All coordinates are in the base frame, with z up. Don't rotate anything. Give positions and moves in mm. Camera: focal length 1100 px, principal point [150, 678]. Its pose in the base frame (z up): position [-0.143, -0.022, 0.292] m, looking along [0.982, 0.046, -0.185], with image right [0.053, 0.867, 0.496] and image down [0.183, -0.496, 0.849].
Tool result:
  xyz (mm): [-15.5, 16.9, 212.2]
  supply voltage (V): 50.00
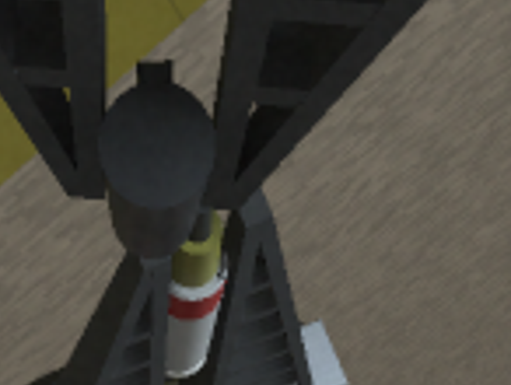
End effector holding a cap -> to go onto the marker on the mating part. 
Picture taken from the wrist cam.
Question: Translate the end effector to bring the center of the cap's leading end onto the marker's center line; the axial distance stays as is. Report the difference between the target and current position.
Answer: [0.0, 8.4, 0.8]

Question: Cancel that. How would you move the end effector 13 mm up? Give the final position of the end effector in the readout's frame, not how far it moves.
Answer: [-15.5, 16.9, 225.2]

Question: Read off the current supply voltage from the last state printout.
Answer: 50.00 V
